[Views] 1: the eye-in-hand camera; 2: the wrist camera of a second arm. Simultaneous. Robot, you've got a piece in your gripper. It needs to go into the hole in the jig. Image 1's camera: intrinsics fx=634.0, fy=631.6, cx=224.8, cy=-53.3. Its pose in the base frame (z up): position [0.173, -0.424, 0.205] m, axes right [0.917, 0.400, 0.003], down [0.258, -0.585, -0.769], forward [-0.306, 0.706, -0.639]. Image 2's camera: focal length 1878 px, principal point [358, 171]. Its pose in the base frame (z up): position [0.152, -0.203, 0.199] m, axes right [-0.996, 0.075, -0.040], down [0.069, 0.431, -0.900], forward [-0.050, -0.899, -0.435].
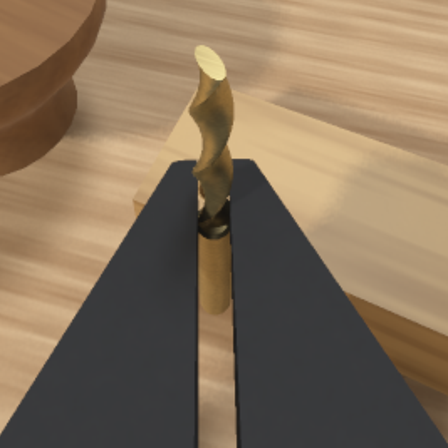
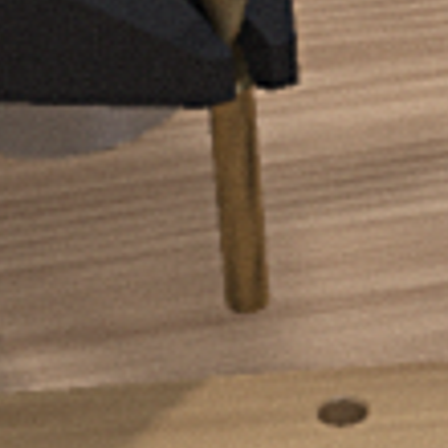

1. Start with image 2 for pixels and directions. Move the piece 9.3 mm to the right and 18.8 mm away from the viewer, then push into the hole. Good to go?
Not yet. That move goes the wrong way. Move the piece 9.3 mm to the right and 18.8 mm toward the viewer. Then push it straight in.
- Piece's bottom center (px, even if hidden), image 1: [215, 299]
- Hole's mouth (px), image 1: [212, 187]
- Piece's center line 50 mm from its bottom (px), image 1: [211, 122]
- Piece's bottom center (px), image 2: [248, 305]
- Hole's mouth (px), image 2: [341, 410]
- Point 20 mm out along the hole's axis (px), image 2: [332, 238]
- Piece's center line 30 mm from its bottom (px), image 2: [228, 54]
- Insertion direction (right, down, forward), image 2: [0.04, 0.90, 0.43]
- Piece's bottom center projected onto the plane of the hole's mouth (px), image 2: [249, 324]
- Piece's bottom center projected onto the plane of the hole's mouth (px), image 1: [215, 305]
